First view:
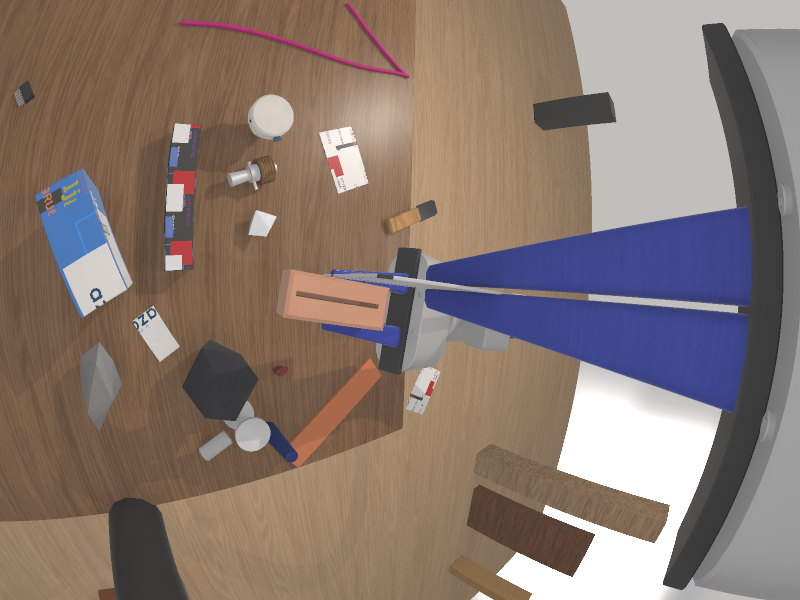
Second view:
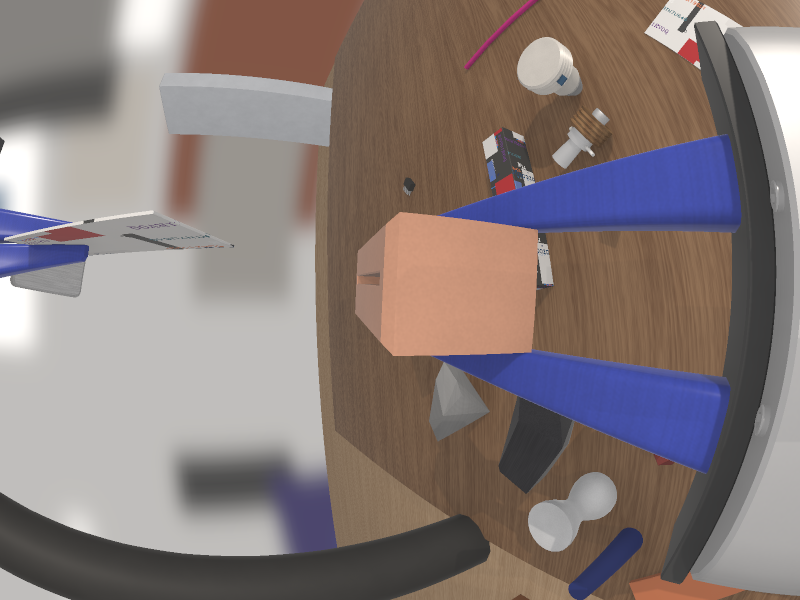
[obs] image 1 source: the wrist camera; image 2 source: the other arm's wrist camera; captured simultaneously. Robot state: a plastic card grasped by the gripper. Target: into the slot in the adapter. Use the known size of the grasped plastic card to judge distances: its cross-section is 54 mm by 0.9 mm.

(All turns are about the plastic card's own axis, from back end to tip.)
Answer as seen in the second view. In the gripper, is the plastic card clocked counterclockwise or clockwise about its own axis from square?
counterclockwise
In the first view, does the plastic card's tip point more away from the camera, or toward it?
away
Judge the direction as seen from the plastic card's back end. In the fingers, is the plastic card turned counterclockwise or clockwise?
clockwise
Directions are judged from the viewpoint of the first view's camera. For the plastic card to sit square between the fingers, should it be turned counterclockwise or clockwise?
counterclockwise
